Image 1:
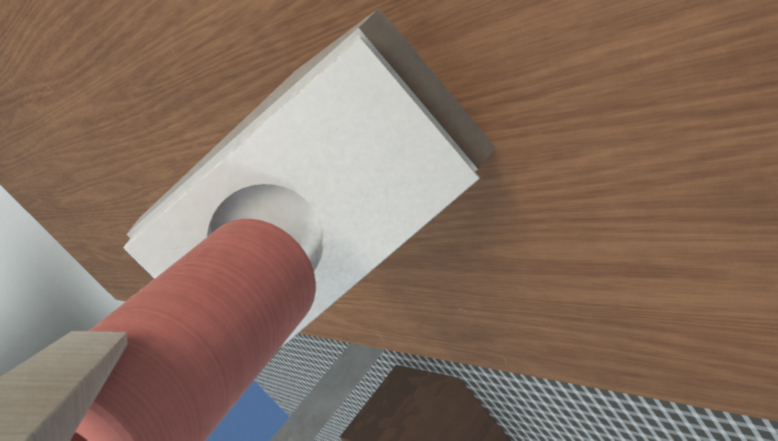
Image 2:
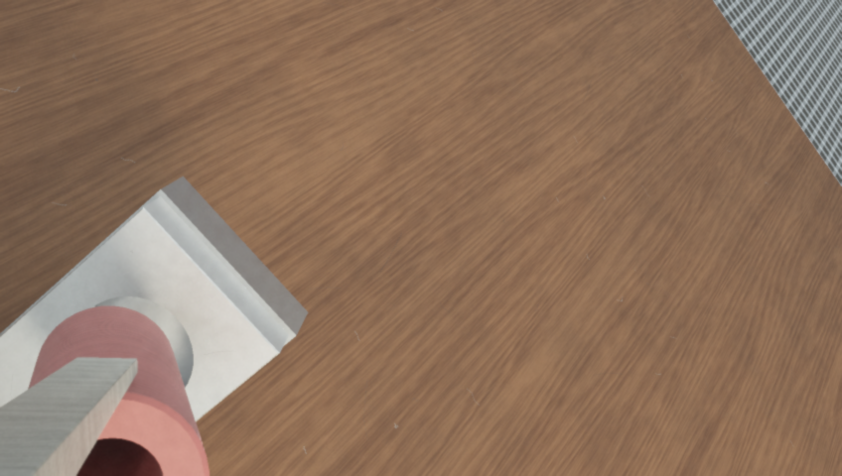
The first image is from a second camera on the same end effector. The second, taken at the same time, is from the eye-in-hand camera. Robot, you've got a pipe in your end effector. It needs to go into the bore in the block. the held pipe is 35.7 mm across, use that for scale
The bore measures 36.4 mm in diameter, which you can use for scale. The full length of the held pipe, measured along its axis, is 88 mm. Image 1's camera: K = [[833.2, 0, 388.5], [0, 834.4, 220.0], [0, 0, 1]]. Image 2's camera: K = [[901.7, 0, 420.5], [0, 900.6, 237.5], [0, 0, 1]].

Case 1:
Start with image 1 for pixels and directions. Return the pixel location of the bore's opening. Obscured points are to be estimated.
(265, 240)
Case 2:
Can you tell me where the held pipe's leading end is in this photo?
(257, 276)
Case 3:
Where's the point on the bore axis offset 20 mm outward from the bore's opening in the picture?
(262, 259)
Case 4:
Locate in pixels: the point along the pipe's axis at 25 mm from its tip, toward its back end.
(217, 316)
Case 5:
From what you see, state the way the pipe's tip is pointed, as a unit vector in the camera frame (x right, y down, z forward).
[0.29, -0.36, 0.89]
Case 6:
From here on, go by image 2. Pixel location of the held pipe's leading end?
(107, 370)
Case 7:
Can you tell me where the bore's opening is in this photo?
(132, 354)
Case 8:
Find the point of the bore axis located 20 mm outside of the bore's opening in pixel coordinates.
(106, 381)
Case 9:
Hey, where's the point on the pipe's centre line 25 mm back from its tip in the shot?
(107, 395)
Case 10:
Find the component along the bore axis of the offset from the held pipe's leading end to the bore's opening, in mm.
22.3 mm
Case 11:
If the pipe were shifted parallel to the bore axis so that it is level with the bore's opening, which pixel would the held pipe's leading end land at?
(136, 341)
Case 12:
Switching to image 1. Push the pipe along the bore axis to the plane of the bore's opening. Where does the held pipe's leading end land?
(262, 253)
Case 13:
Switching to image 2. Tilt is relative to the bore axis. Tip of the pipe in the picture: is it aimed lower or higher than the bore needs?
lower
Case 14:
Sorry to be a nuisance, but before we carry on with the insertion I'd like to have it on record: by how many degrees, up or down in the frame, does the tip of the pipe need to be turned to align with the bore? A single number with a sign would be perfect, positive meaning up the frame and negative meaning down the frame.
+7°
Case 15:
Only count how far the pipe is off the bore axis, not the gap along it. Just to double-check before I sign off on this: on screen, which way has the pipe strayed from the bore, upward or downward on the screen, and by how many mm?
Upward, 4.2 mm
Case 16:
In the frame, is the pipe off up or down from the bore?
up
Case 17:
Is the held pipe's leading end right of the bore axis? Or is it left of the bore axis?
right
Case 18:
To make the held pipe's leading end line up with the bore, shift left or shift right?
left
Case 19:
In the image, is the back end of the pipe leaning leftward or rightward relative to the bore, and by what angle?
Rightward, 22°
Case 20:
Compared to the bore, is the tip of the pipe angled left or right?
Left.
